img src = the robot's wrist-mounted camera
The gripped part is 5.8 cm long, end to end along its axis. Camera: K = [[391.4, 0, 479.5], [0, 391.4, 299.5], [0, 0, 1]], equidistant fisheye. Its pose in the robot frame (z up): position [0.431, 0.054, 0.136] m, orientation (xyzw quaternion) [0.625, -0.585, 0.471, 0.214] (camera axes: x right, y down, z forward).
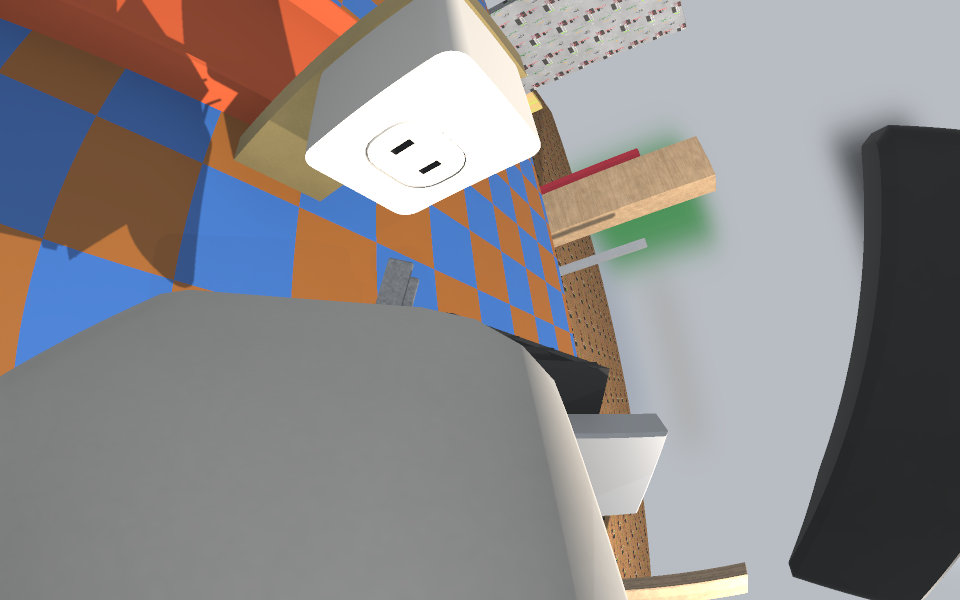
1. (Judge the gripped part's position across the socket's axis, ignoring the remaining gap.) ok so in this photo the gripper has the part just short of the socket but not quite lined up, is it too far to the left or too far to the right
too far to the left

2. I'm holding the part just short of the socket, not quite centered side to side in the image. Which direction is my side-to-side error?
Leftward.

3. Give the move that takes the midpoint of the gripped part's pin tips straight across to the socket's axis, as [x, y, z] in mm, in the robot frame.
[0.0, 1.1, 7.1]

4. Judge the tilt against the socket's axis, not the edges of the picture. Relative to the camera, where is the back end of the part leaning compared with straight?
Away from the camera

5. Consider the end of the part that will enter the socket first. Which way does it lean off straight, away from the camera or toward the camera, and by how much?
Toward the camera, 7°

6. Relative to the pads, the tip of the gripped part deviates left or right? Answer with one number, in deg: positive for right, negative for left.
9

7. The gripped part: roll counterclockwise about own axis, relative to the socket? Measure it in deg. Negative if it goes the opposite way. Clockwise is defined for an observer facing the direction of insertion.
-35

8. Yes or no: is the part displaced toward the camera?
No

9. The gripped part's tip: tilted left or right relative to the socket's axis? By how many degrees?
Right, 19 degrees

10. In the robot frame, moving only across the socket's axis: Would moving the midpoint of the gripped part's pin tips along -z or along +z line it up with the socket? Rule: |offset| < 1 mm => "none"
+z

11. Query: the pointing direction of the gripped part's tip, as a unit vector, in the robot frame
[0.94, -0.11, 0.33]

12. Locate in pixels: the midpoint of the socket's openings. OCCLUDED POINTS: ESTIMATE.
(416, 157)

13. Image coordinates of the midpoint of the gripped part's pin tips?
(405, 268)

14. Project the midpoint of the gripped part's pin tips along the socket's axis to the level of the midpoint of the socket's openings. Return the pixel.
(401, 169)

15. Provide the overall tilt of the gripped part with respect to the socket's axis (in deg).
20 degrees
